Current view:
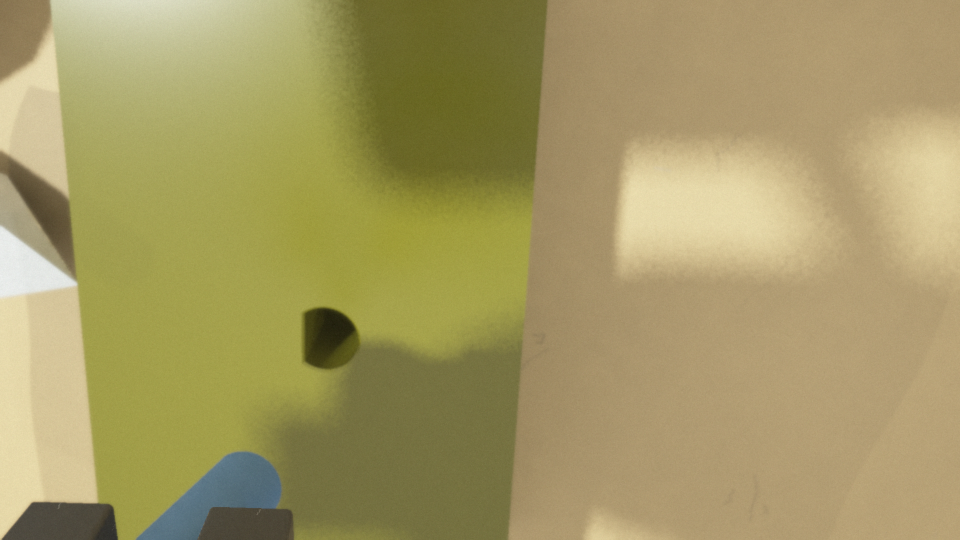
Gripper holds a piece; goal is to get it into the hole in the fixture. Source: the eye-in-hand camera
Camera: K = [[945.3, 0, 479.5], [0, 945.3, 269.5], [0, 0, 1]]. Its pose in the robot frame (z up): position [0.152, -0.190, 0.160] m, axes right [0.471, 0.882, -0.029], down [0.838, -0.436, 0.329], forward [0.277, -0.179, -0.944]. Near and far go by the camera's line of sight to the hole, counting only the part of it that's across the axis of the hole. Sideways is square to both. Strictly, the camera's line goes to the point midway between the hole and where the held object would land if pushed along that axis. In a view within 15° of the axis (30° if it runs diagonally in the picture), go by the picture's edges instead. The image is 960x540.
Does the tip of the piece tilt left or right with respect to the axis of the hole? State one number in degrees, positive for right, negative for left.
8
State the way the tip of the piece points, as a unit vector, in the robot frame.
[0.20, -0.02, -0.98]
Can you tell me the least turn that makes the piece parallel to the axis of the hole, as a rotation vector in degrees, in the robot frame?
[1, 11, 0]
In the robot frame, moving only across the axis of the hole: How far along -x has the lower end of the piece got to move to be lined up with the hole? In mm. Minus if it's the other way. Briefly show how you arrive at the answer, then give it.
Move right ≈ 1.1 mm, along [0.81, 0.59, 0.00]
Move to the far side ≈ -5.5 mm, along [0.59, -0.81, 0.00]
x: 1.1 × 0.81 + -5.5 × 0.59 = -2.4 mm
Answer: 2.4
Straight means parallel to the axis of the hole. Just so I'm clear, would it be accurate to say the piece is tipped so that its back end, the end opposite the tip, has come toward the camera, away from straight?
Yes
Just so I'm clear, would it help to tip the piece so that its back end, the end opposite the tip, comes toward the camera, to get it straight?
No
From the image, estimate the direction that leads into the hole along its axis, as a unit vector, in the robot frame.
[0.00, 0.00, -1.00]
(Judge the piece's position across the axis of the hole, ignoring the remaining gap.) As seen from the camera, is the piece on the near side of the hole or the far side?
far
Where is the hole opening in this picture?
(324, 339)
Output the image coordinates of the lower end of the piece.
(245, 486)
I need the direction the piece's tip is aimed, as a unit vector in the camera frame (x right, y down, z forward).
[0.10, -0.15, 0.98]
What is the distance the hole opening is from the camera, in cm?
13.1 cm
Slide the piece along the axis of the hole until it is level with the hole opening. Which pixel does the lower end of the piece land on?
(302, 369)
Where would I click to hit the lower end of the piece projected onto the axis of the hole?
(274, 450)
